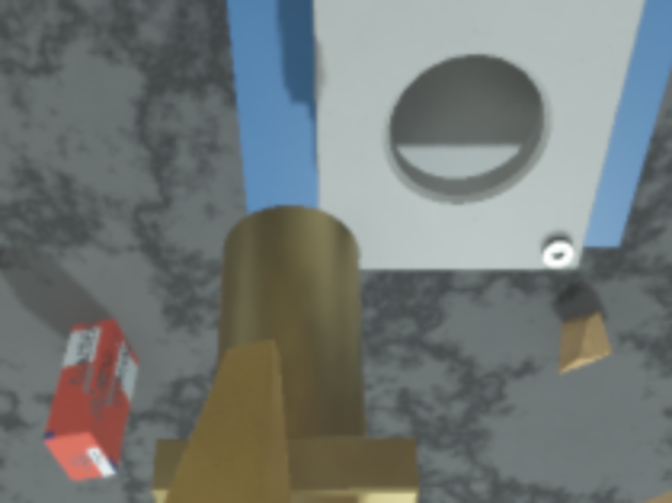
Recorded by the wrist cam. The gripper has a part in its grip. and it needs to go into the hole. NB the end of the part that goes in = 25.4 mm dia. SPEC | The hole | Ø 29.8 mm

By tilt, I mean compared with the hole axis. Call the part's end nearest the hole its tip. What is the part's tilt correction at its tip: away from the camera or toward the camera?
The tip needs 9° away from the camera.
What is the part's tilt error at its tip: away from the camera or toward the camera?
The tip is off by 9° toward the camera.
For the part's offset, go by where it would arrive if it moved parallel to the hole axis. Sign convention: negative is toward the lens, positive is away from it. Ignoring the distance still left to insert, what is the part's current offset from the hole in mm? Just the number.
7.6
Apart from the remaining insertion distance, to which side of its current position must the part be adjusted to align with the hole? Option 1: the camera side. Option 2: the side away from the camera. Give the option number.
1
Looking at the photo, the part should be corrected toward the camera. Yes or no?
Yes
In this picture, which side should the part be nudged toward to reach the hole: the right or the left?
It should be nudged toward the right.
